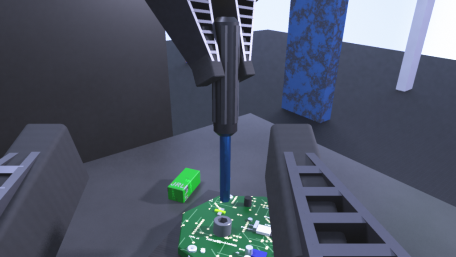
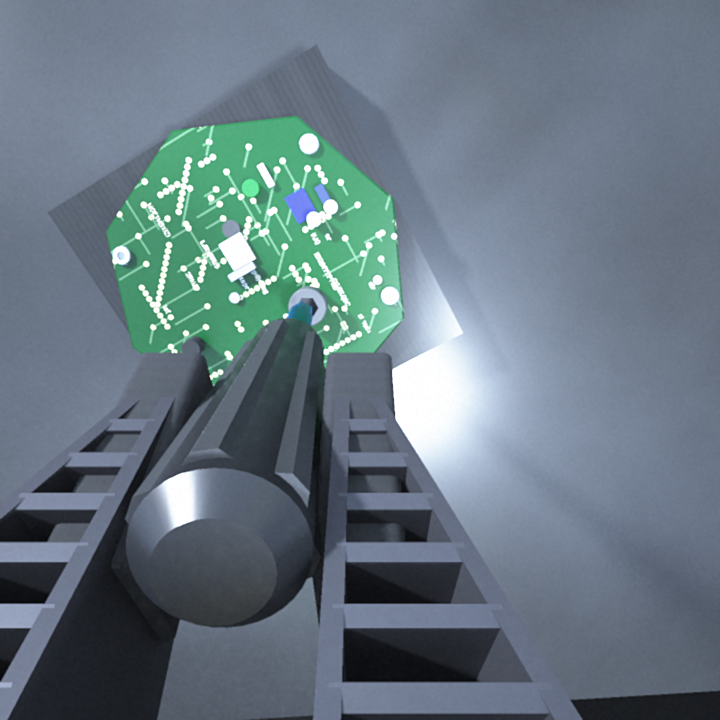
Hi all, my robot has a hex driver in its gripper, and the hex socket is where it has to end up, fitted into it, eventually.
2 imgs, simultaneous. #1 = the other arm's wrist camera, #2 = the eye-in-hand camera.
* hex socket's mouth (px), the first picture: (222, 220)
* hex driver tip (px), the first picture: (224, 200)
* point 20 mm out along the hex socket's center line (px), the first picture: (224, 197)
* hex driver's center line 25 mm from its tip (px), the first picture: (225, 170)
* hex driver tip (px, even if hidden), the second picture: (302, 312)
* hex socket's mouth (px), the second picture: (307, 307)
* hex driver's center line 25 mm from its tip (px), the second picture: (297, 327)
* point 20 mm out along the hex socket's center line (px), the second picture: (301, 316)
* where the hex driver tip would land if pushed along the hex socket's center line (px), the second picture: (307, 304)
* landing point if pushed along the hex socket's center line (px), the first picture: (223, 220)

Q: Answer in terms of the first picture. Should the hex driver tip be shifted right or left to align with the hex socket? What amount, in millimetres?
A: left, 0.7 mm

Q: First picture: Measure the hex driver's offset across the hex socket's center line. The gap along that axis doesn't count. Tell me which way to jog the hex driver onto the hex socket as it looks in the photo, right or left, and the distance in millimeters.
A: Left, 0.7 millimeters

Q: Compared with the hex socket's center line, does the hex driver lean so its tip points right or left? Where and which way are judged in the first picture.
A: right

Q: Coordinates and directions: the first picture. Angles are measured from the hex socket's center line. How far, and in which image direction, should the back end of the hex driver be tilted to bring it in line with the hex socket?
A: 3° to the right

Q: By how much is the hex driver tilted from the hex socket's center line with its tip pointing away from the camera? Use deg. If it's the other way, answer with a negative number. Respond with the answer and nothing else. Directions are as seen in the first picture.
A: 1

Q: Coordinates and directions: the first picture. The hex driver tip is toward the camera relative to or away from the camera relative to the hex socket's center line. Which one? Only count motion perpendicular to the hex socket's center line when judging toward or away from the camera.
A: toward
